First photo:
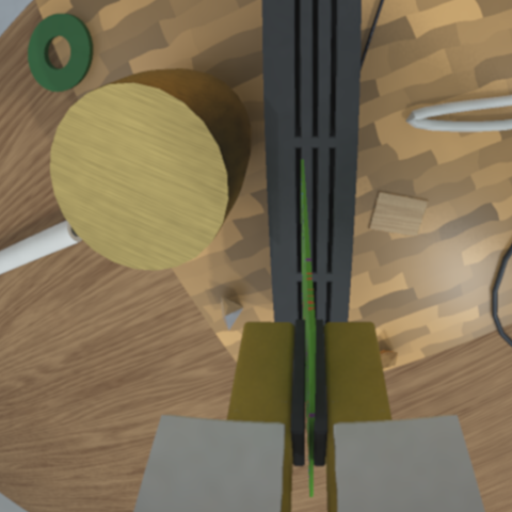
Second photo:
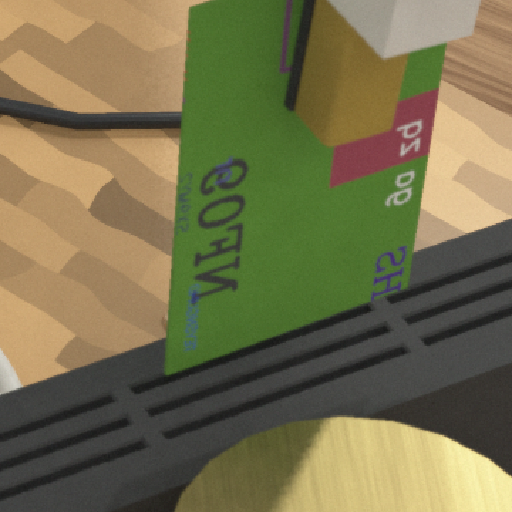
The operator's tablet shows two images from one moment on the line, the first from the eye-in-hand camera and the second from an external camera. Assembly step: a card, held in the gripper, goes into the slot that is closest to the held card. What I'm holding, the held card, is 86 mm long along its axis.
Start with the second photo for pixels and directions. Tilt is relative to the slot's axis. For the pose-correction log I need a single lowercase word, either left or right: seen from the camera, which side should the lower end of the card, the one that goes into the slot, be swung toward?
left

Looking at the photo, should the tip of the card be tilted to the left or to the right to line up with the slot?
To the left.

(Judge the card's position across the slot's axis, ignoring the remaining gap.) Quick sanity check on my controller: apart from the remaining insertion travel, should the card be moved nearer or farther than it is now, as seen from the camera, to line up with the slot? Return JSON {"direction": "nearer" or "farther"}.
{"direction": "nearer"}

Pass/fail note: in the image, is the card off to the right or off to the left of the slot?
Off to the left
